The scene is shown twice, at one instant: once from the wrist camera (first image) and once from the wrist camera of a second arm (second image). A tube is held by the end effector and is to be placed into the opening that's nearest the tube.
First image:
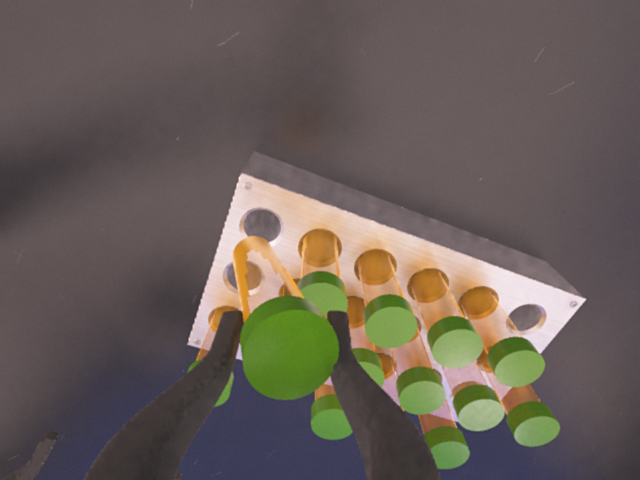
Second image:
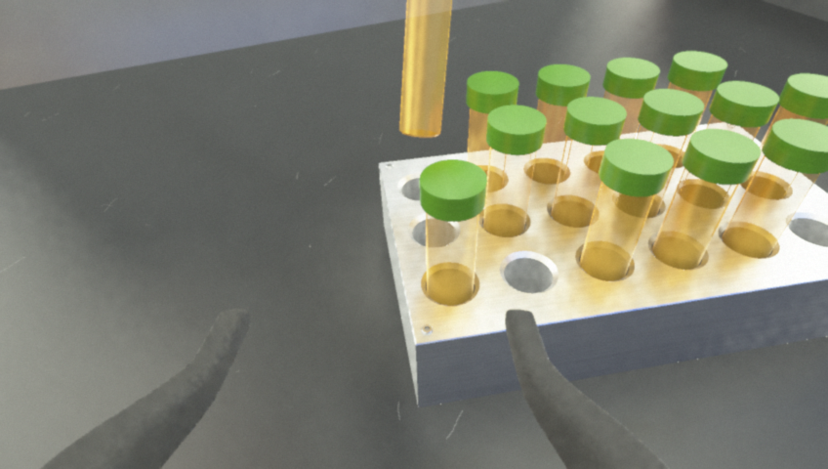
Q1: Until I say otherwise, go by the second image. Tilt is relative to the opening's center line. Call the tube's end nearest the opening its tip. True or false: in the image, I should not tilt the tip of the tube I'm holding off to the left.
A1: True

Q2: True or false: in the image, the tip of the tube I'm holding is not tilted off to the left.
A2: False

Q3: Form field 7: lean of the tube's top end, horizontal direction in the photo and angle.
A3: Right, 5°

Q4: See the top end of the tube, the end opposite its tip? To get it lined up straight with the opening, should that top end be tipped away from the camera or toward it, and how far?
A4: Toward the camera, 19 degrees.

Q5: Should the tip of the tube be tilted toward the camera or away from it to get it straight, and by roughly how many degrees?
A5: Away from the camera, 19°

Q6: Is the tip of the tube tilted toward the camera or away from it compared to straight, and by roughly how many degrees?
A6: Toward the camera, 19°
